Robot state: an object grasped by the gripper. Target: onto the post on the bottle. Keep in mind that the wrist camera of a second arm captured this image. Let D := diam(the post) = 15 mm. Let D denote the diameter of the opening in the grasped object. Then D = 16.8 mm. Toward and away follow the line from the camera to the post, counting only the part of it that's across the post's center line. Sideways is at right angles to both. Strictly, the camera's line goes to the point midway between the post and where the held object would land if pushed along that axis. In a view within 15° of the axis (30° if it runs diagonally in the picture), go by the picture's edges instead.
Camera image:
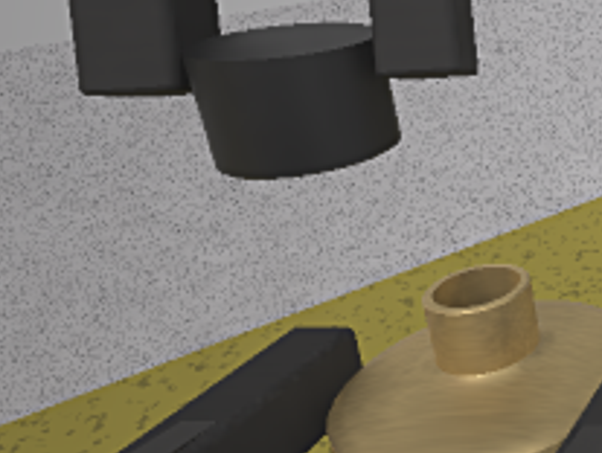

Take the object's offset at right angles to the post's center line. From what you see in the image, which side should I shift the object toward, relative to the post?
The right

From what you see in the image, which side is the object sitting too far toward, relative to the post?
The left
